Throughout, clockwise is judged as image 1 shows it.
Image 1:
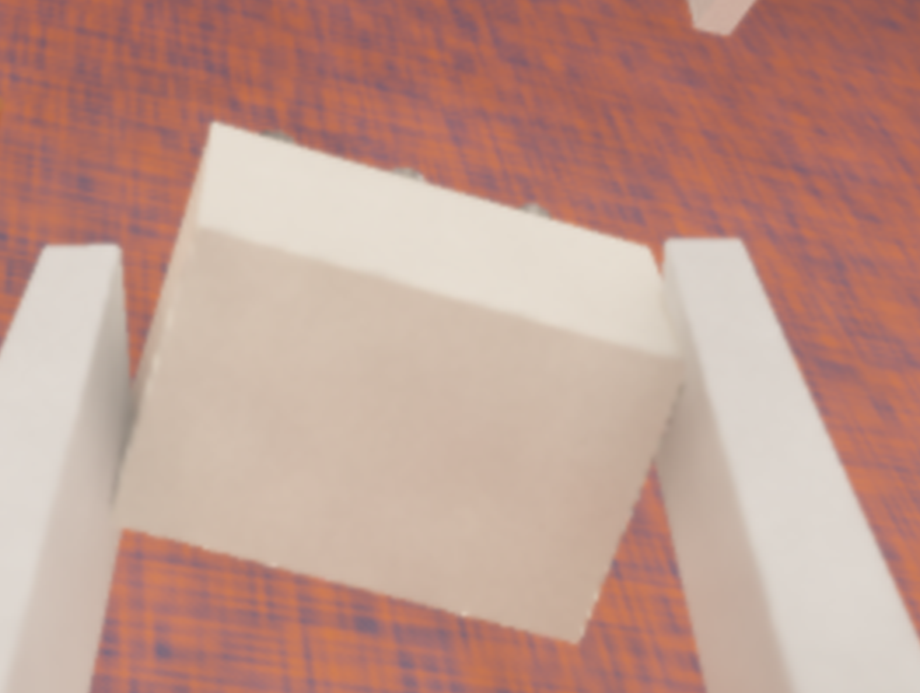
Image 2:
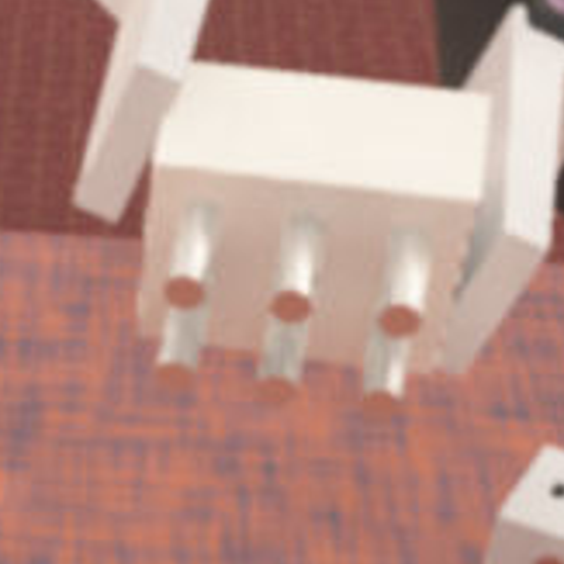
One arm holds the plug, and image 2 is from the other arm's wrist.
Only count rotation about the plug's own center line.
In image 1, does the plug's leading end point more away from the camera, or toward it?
Away

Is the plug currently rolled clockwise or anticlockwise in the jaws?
Clockwise

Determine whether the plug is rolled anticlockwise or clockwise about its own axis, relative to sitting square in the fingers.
Clockwise
